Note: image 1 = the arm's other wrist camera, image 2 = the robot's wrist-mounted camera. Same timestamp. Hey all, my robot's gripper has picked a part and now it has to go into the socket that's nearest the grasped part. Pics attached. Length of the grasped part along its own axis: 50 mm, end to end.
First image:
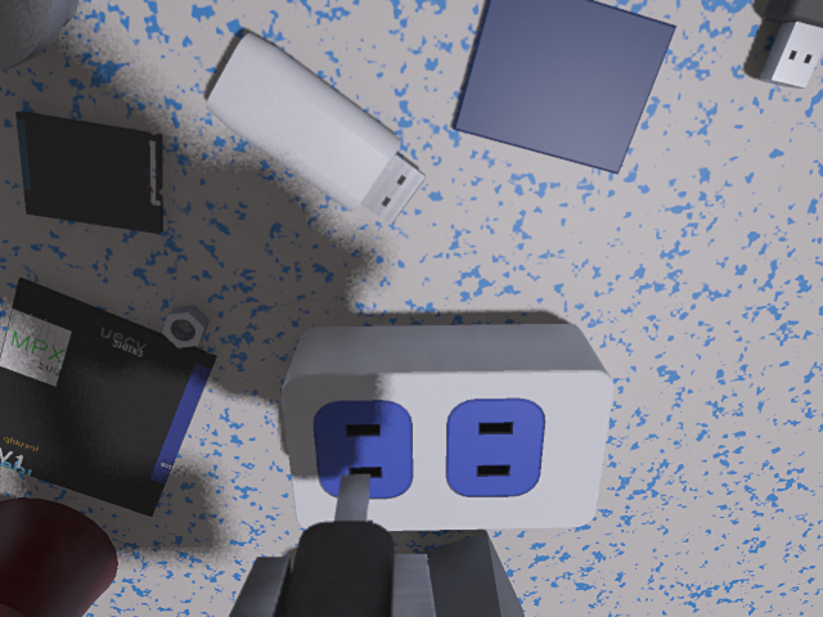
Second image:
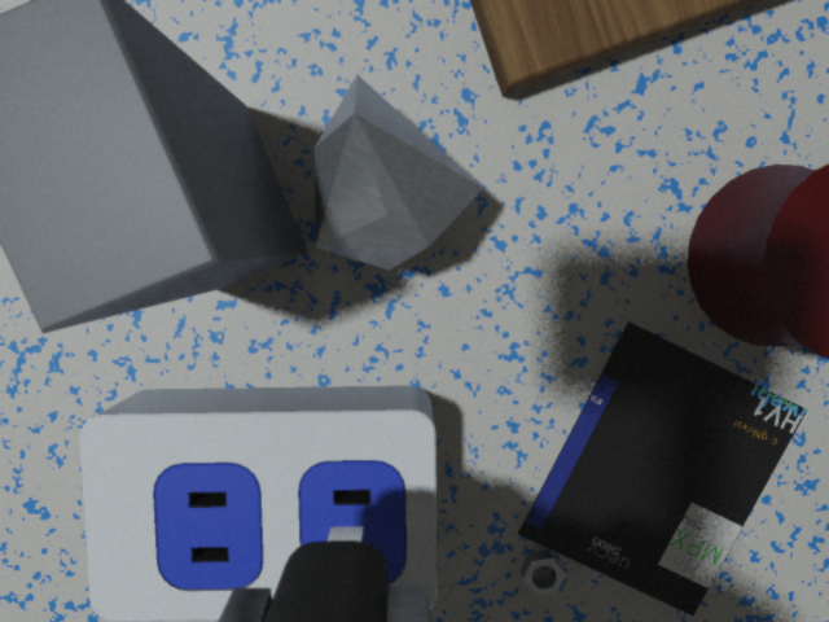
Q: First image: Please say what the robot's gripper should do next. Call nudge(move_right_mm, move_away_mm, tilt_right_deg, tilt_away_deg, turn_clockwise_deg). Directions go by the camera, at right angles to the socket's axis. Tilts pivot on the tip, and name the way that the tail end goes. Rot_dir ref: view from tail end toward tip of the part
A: nudge(0.4, -0.1, 0, 0, 0)
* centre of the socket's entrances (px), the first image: [364, 451]
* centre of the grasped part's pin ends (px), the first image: [357, 499]
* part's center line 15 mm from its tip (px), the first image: [351, 552]
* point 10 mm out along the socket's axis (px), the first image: [361, 479]
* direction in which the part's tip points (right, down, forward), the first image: [-0.02, -0.41, 0.91]
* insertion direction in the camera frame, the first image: [-0.02, -0.41, 0.91]
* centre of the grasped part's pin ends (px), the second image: [348, 560]
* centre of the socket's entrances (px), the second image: [352, 525]
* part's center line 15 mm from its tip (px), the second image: [340, 601]
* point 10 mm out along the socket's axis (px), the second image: [348, 545]
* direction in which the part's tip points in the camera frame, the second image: [-0.01, -0.10, 0.99]
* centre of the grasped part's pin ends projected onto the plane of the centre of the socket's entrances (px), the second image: [354, 524]
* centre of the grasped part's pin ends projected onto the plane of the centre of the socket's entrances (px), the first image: [362, 451]
